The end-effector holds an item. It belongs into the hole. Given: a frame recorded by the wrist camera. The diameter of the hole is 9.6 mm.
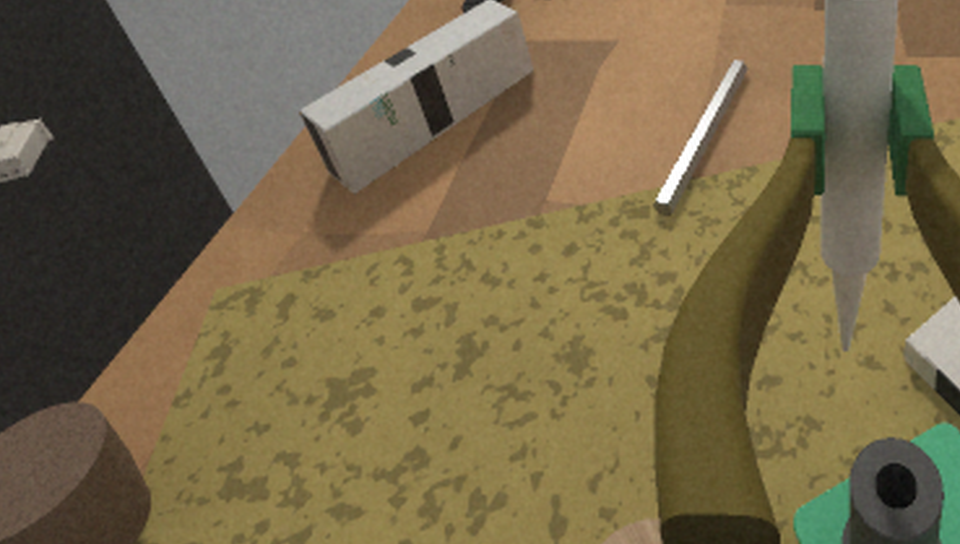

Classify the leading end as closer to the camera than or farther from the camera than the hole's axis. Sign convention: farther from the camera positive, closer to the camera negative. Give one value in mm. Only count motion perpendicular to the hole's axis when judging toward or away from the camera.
19

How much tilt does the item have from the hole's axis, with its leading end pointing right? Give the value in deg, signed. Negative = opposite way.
-2

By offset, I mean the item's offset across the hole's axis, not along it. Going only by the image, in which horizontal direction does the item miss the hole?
Leftward

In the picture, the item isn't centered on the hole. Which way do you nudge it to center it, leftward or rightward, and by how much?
Rightward, 13 mm

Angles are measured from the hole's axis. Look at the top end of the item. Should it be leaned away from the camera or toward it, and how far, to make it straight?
Toward the camera, 3 degrees

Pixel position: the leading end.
(845, 348)

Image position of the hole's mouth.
(896, 485)

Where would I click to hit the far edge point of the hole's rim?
(896, 463)

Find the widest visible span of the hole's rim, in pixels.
47

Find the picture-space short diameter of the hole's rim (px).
41

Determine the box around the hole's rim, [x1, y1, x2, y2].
[875, 463, 917, 509]

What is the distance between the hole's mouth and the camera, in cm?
22.1 cm

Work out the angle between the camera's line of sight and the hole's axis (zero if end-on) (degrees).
25

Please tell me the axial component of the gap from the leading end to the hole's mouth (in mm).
21

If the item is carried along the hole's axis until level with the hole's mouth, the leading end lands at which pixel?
(845, 398)
